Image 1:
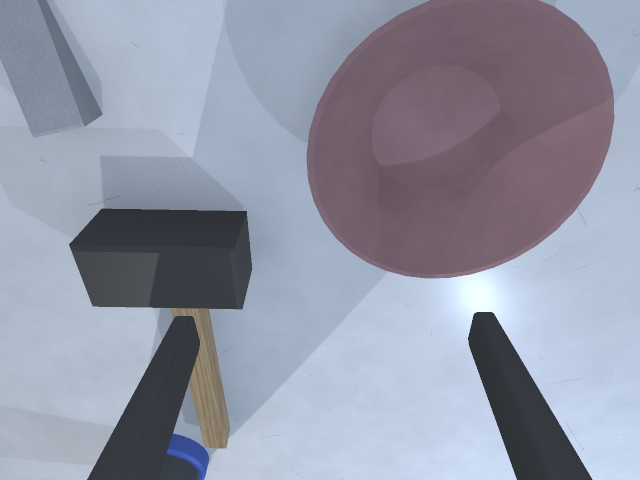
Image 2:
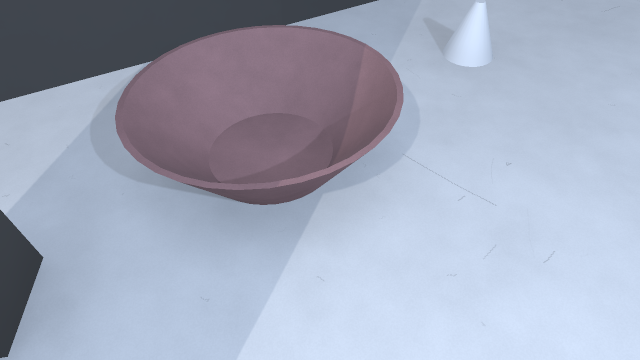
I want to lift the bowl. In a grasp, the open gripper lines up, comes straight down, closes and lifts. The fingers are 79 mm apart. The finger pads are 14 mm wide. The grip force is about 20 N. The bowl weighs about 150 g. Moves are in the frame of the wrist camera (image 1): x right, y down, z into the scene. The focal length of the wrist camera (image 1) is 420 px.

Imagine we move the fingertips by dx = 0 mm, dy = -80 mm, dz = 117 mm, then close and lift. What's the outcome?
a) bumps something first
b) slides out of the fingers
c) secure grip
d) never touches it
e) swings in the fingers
e

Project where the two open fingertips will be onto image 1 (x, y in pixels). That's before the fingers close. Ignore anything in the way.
(256, 145) and (396, 142)
